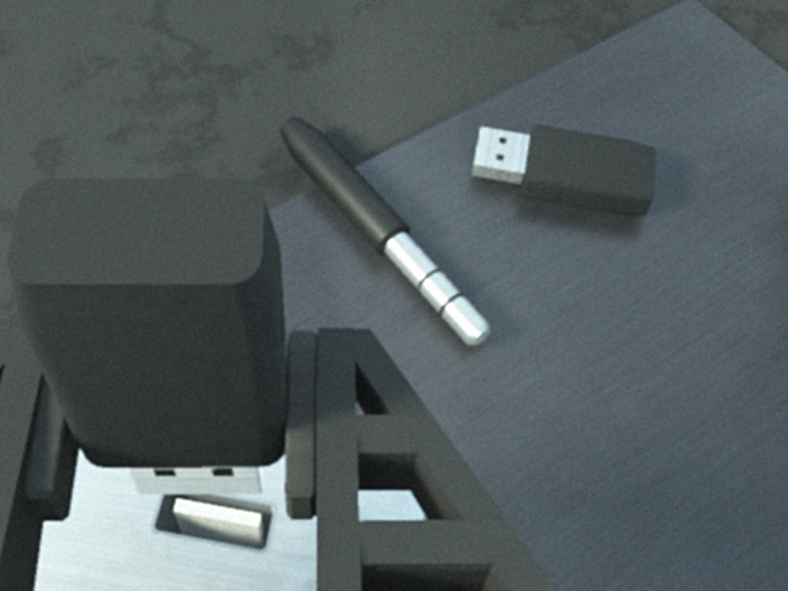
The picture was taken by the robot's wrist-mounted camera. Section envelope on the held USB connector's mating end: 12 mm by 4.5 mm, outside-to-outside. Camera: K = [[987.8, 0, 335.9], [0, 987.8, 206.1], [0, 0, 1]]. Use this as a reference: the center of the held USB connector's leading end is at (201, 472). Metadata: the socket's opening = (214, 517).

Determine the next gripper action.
Twist the held USB connector 11° clockwise, as seen from its top. Move the held USB connector 0.8 mm away from the camera. Then guide it straight in.
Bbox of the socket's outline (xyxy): [153, 486, 274, 550]
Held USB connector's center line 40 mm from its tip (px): (140, 237)
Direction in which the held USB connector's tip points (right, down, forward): [-0.01, 0.60, 0.80]
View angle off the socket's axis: 20°
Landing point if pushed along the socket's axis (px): (215, 525)
